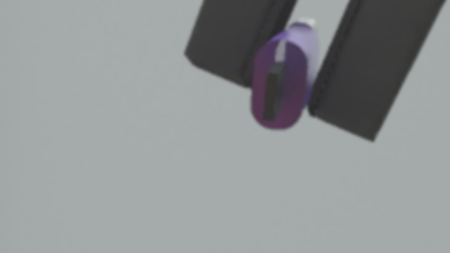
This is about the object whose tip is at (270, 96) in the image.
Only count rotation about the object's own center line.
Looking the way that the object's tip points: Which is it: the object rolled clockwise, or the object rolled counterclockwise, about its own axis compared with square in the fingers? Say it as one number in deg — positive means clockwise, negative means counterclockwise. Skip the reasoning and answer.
16
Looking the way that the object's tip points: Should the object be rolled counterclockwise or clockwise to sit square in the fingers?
counterclockwise
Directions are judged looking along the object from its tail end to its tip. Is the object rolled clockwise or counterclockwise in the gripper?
clockwise
